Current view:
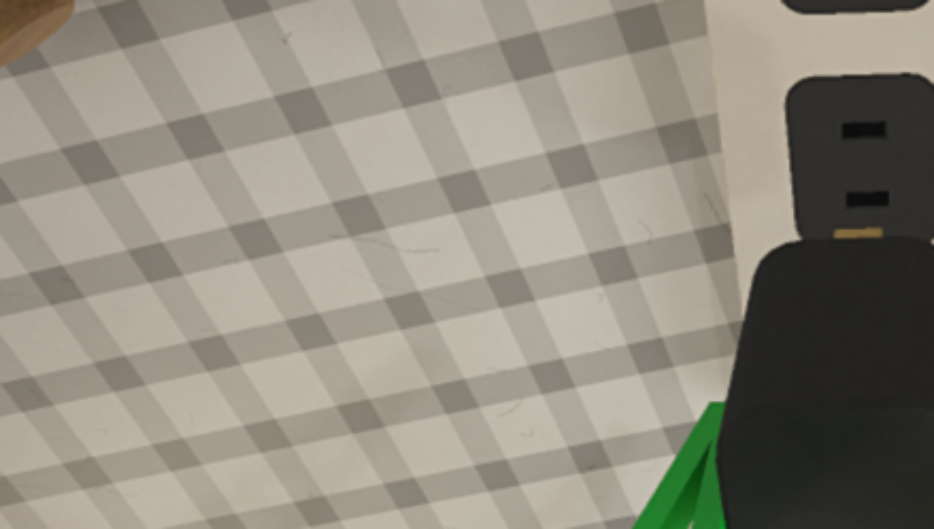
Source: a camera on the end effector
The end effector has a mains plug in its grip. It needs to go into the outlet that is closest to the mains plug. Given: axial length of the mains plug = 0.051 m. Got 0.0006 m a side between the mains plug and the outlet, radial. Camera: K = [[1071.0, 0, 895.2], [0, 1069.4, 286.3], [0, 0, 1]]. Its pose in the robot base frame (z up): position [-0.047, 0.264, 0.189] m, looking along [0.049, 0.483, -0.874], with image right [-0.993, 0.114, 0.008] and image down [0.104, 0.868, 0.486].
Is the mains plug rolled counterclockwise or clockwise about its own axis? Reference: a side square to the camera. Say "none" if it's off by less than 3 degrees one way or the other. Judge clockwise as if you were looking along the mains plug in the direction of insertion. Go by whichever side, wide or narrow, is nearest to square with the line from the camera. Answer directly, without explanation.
Counterclockwise
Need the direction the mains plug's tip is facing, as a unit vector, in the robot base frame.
[0.00, -0.01, -1.00]
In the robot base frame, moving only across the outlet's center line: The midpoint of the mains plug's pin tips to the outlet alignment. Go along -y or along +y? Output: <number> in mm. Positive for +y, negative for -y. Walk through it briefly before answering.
Move right ≈ 0.0 mm, along [-0.99, 0.17, 0.00]
Move to the far side ≈ -0.3 mm, along [0.17, 0.99, 0.00]
y: 0.0 × 0.17 + -0.3 × 0.99 = -0.3 mm
Answer: -0.3
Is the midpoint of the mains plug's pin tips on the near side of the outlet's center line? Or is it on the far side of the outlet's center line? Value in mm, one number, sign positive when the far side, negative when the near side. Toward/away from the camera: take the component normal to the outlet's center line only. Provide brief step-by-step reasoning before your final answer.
Tip at [860, 273], outlet at [865, 165]
Gap along the axis ≈ 38.0 mm
Pushed straight in, it lands at [865, 167]
Its miss has a component of 1.6 px to the far side
Scale that way ≈ 5.46 px/mm
Offset = 1.6 / 5.46 = 0.3 mm
Answer: +0.3
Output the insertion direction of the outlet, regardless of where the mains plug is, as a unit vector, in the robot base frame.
[0.00, 0.00, -1.00]
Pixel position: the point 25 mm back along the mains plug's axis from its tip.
[857, 374]
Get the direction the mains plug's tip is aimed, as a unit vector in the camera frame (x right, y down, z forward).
[-0.01, -0.49, 0.87]
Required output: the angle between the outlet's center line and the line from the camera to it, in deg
23 degrees
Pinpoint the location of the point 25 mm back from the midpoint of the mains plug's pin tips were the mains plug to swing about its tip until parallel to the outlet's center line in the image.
[856, 374]
